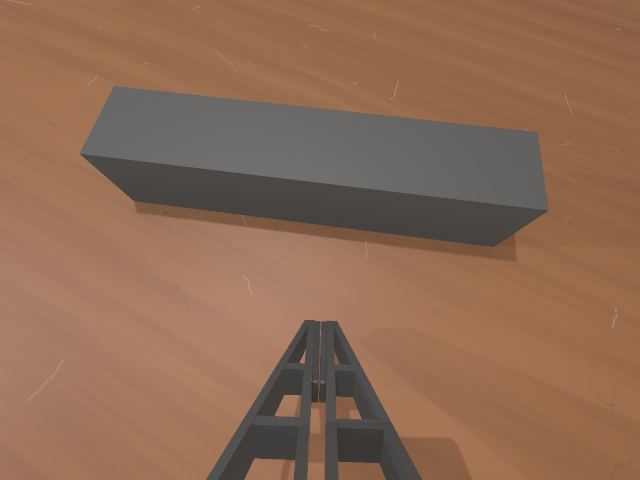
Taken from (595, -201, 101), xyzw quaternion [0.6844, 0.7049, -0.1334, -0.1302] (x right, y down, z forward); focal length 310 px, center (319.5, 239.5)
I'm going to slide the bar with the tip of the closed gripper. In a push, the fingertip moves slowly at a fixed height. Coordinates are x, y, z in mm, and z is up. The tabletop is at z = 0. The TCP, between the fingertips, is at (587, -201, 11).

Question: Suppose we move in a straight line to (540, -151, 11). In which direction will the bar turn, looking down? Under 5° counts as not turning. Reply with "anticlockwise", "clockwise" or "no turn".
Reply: anticlockwise

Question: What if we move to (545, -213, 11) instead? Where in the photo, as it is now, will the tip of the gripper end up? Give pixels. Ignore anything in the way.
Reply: (287, 197)
